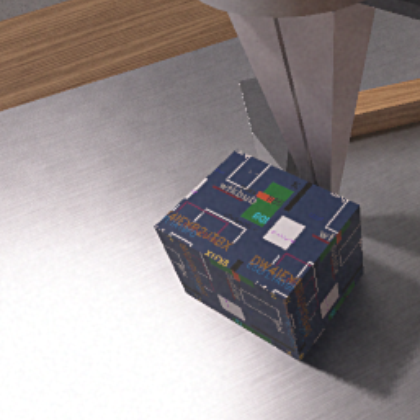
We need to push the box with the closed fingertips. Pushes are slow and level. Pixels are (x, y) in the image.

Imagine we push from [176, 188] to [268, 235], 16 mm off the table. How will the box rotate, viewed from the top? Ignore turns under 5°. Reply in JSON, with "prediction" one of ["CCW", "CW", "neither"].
{"prediction": "CW"}
